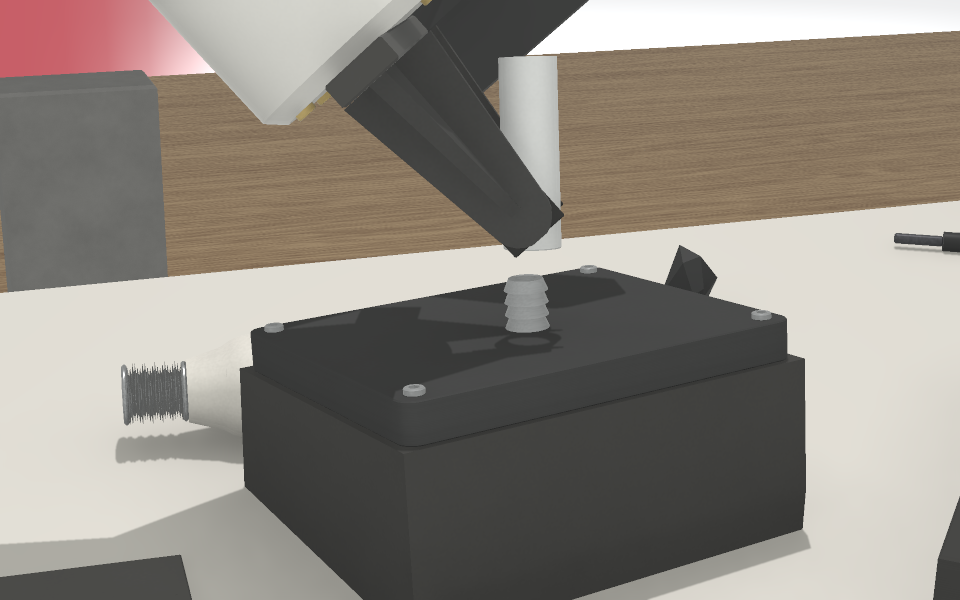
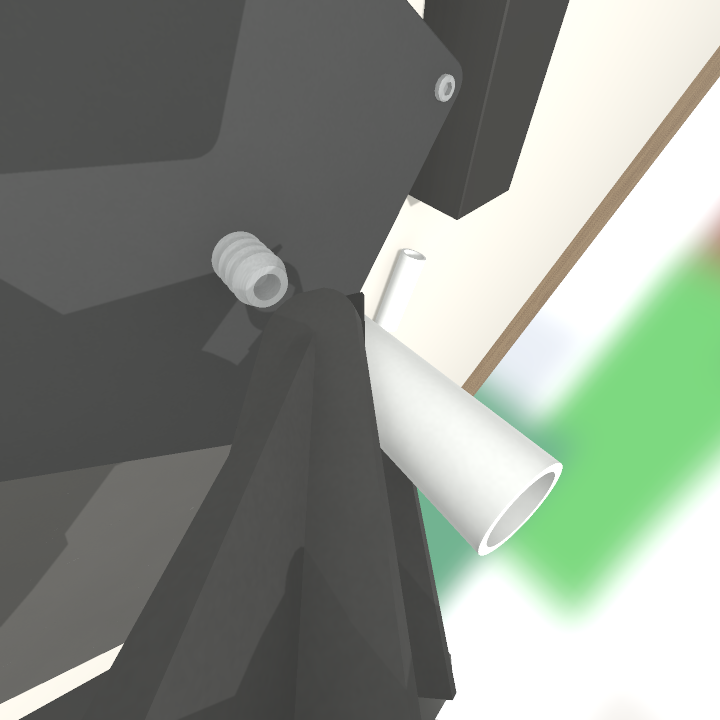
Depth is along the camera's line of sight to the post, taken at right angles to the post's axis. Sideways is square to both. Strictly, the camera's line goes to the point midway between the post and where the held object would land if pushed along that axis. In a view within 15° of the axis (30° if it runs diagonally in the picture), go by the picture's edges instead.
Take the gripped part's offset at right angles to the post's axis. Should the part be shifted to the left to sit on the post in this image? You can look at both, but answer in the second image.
Yes

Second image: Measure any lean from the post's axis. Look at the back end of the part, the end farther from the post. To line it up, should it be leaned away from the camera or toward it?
Away

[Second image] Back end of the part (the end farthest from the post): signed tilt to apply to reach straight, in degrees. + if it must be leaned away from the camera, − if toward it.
6°

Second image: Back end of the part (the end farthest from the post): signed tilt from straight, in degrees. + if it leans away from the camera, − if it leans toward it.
-6°

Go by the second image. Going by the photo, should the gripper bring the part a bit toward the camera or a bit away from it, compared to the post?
A bit toward the camera, 7.6 mm.
